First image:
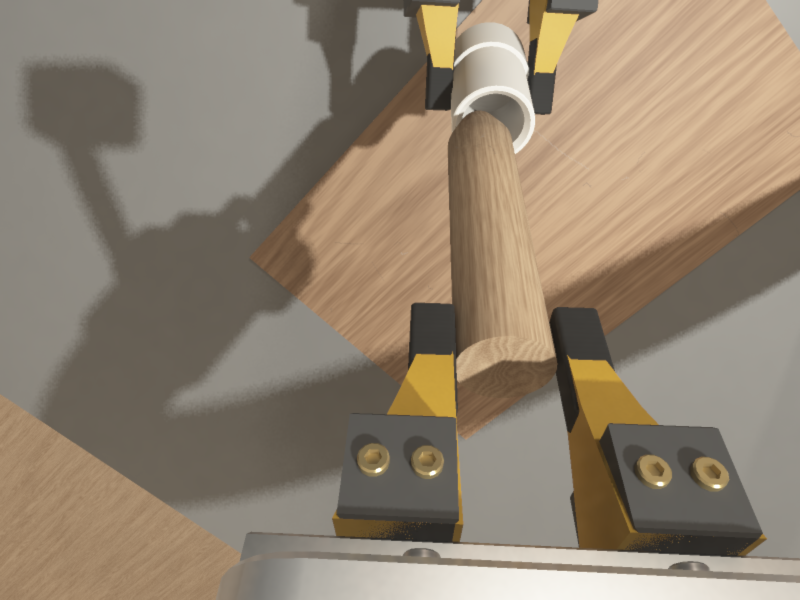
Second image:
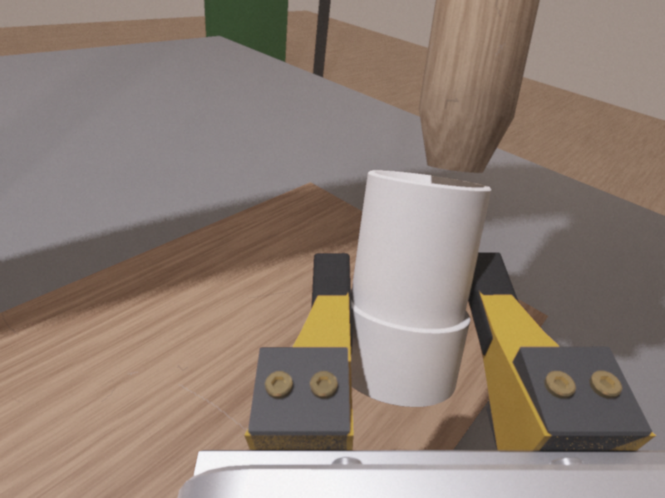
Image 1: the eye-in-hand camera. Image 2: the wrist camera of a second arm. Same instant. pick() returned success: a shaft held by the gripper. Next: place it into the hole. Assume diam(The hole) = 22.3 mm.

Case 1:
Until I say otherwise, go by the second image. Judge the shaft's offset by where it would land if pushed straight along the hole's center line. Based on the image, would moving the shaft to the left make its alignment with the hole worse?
No
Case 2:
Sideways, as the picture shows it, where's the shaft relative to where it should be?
Too far right
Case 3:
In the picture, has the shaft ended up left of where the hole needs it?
No
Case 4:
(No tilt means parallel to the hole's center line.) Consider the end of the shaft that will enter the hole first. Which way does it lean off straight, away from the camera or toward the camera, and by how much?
Away from the camera, 2°
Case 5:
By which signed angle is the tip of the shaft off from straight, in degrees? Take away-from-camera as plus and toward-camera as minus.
+2°
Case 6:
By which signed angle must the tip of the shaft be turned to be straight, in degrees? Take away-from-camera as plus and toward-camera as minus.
-2°
